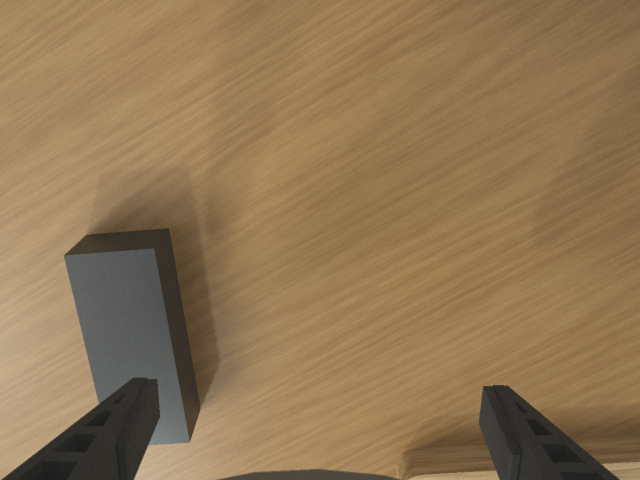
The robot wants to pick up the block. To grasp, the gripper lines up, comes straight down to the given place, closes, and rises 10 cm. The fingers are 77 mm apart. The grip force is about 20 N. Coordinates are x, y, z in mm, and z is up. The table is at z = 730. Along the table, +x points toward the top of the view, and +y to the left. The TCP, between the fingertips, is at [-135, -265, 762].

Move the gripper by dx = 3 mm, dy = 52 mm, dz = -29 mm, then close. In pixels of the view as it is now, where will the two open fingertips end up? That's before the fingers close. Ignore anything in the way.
[0, 329] and [273, 335]

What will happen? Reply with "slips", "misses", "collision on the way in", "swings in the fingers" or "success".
success

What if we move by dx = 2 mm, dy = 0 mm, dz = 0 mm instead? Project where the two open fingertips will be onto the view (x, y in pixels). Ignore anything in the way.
[159, 389] and [480, 396]

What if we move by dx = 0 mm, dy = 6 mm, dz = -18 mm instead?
[154, 359] and [443, 365]
